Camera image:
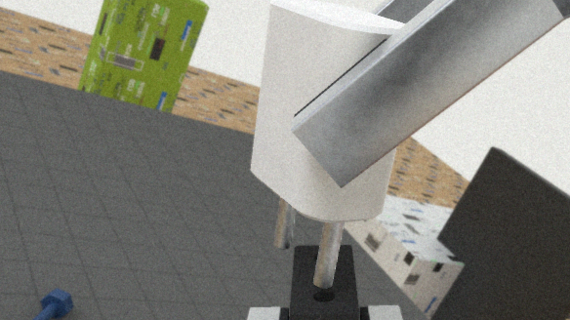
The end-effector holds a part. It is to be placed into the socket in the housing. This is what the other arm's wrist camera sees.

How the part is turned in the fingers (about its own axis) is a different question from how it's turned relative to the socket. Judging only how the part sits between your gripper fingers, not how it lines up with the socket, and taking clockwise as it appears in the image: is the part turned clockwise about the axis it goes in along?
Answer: No
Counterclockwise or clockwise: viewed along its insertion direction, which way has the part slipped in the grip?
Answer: It has slipped counterclockwise in the grip.
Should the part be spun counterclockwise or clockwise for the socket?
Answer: Clockwise
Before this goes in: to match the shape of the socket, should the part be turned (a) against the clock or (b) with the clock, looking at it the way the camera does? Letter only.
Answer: b
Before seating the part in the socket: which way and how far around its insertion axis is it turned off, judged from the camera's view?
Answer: counterclockwise 31°
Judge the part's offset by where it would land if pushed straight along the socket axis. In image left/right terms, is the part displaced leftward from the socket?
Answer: Yes
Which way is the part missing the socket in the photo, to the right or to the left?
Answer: It's missing it to the left.
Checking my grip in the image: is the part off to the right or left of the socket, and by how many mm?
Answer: Left, 5 mm
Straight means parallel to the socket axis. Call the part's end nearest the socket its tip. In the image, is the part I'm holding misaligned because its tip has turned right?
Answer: No
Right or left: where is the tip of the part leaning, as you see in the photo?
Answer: left
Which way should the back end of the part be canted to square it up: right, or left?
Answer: It should be canted left.
